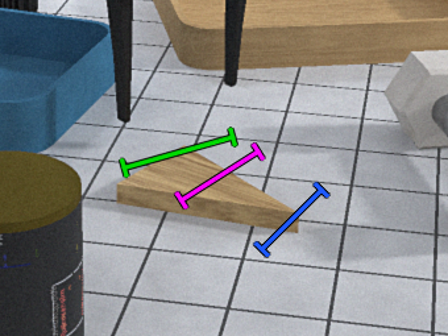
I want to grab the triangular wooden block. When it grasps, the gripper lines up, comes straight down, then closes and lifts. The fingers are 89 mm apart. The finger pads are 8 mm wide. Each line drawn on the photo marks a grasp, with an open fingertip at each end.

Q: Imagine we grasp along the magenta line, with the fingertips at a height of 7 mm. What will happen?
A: A finger hits the triangular wooden block on the way in.
